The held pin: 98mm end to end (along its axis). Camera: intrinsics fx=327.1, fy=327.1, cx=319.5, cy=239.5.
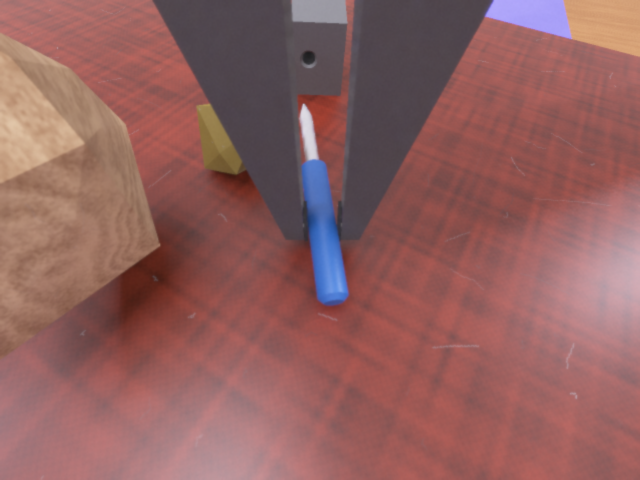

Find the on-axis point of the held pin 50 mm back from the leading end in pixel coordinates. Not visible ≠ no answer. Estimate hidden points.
[316, 189]
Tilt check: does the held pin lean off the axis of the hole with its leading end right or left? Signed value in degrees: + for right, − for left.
-8
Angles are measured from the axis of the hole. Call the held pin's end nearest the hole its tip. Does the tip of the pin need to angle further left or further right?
Further right
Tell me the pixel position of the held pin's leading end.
[303, 104]
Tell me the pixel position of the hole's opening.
[308, 59]
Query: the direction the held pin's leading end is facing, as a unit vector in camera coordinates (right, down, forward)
[-0.13, -0.89, 0.44]
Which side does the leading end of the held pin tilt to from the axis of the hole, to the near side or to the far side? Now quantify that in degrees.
Near side, 8°
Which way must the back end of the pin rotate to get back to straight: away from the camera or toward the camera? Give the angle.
Toward the camera, 8°
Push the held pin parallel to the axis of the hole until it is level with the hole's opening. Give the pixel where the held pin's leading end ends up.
[306, 59]
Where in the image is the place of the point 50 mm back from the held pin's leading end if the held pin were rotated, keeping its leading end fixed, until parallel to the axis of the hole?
[299, 179]
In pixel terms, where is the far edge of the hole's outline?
[308, 65]
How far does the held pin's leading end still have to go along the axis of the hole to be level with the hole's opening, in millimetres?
42.0 mm
